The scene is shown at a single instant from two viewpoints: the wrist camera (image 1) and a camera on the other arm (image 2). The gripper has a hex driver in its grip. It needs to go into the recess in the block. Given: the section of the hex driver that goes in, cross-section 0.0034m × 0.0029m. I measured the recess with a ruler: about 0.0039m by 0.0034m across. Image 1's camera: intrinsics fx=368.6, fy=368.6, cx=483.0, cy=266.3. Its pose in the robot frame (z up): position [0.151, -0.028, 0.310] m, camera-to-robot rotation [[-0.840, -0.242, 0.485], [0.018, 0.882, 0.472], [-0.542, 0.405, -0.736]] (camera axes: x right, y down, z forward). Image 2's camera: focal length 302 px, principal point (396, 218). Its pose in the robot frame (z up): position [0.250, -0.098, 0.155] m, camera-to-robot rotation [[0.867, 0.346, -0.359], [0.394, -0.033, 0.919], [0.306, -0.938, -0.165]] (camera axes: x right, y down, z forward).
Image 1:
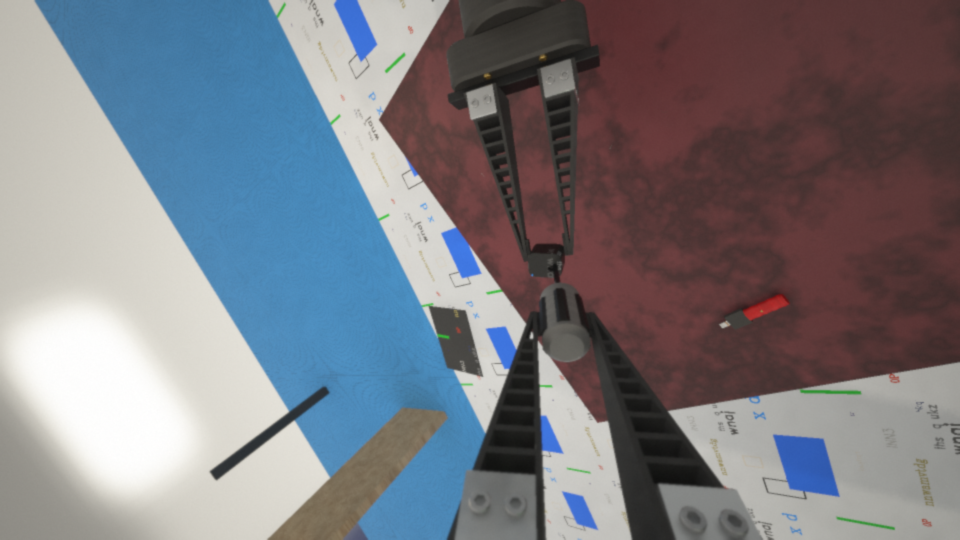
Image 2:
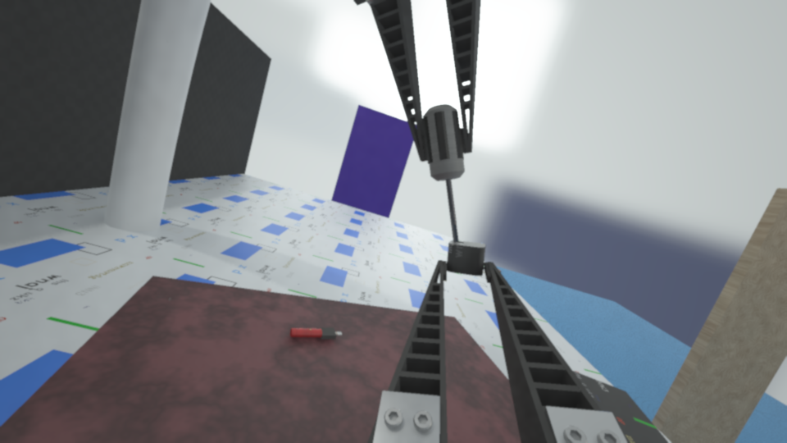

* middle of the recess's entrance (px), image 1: (551, 269)
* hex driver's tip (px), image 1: (555, 265)
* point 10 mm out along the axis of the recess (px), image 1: (548, 276)
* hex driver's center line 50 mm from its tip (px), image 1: (561, 311)
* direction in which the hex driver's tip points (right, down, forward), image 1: [0.11, -0.44, 0.89]
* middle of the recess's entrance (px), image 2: (460, 242)
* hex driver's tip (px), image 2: (456, 241)
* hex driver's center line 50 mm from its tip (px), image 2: (445, 156)
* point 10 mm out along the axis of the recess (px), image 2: (462, 225)
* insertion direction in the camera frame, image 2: [-0.06, 0.99, 0.10]
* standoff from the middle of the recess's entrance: 0.4 mm
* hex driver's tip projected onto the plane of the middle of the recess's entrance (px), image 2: (456, 242)
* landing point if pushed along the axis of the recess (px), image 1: (555, 265)

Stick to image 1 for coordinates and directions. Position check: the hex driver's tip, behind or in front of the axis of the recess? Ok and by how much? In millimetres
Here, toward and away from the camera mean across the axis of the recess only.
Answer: in front, 3.2 mm

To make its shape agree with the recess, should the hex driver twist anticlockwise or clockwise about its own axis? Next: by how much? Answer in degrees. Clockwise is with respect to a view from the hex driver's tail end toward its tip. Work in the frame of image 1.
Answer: Hard to tell from this view: probably between 8 degrees clockwise and 39 degrees anticlockwise. A closer look or another angle would help.

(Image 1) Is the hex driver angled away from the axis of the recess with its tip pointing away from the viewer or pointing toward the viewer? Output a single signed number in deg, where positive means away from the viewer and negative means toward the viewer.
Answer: 3

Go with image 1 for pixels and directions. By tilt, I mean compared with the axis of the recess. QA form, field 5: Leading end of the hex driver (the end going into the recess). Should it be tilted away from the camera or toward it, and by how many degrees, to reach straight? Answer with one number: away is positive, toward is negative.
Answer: -3°

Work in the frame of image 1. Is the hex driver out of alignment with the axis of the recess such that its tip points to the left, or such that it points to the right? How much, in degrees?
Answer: left, 11 degrees

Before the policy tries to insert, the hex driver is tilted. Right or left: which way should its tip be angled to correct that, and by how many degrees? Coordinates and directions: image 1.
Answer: Right, 11 degrees

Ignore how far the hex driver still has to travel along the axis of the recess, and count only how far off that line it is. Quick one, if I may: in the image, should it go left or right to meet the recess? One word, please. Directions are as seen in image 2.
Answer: right

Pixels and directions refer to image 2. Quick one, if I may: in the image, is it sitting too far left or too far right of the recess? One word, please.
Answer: left
